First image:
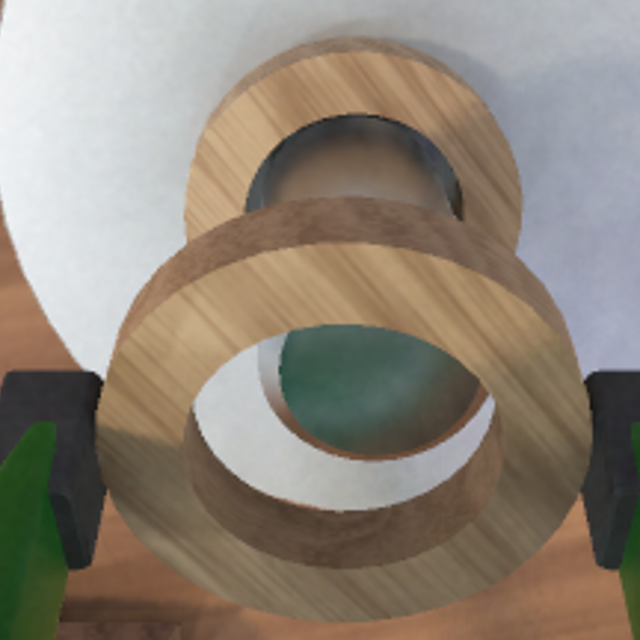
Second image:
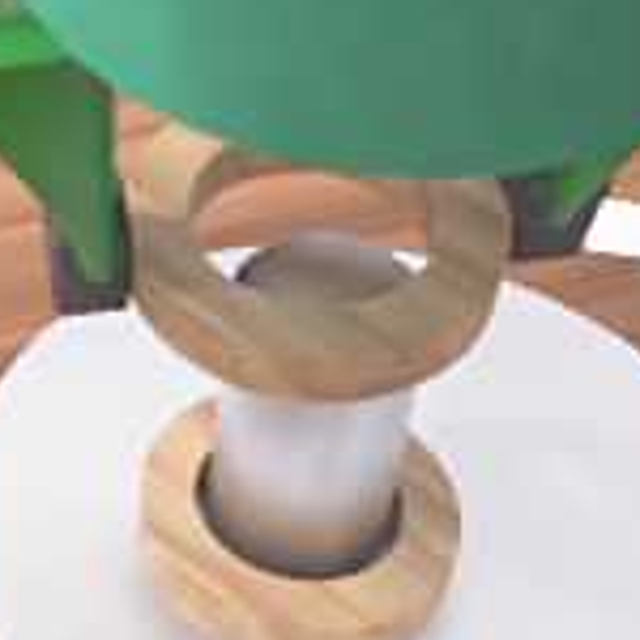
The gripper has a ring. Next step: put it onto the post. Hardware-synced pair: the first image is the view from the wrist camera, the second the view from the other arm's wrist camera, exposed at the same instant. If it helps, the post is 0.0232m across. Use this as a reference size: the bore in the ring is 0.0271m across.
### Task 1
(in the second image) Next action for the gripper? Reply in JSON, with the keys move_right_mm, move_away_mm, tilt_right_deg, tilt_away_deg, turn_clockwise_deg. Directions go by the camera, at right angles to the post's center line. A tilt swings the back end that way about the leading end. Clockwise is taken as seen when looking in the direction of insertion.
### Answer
{"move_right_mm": 3.5, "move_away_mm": 1.5, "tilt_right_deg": 0, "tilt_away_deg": 8, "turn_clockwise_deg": 0}
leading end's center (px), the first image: [343, 401]
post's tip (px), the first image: [381, 370]
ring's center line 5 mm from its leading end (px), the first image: [343, 436]
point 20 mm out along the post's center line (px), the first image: [403, 493]
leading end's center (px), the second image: [305, 256]
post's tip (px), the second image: [332, 285]
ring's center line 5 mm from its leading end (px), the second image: [309, 226]
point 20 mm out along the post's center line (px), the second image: [355, 148]
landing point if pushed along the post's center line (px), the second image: [300, 289]
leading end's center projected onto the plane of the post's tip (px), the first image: [340, 373]
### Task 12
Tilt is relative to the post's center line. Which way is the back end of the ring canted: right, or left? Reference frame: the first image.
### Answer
It's canted left.
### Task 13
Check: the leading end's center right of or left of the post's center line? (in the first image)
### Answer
left
